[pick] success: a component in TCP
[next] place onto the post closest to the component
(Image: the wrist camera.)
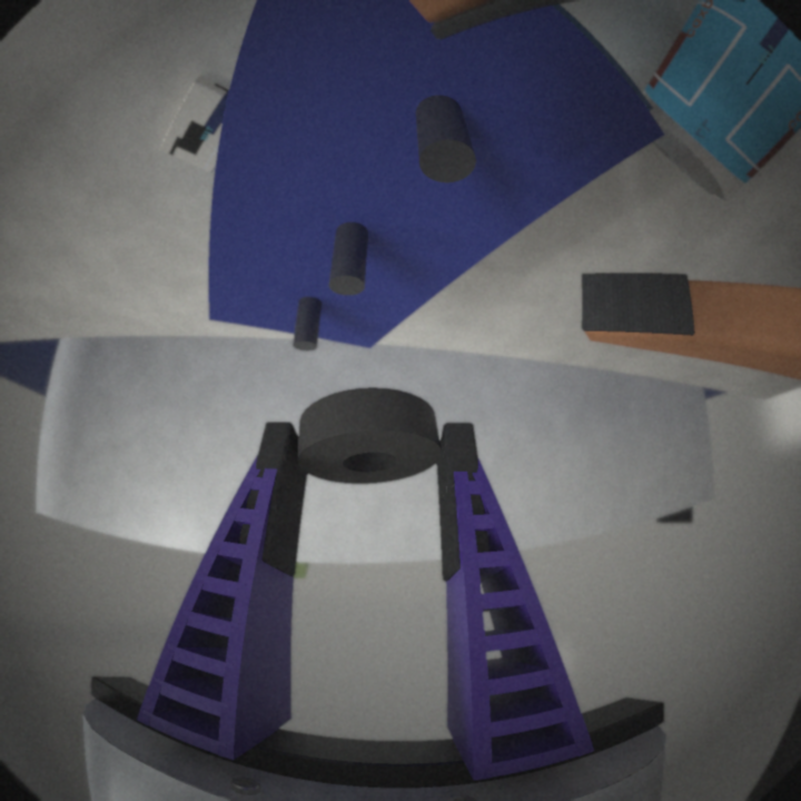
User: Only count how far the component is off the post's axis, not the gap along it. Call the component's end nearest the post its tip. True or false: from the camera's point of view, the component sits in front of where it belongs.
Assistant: False
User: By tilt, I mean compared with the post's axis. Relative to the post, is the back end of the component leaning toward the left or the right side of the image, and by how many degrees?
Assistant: Toward the right side, 3 degrees
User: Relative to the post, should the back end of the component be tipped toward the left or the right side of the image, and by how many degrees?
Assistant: Toward the left side, 3 degrees
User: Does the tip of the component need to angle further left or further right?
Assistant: Further right
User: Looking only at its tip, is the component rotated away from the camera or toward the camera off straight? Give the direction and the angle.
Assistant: Away from the camera, 18°
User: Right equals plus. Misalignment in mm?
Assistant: 7.2 mm
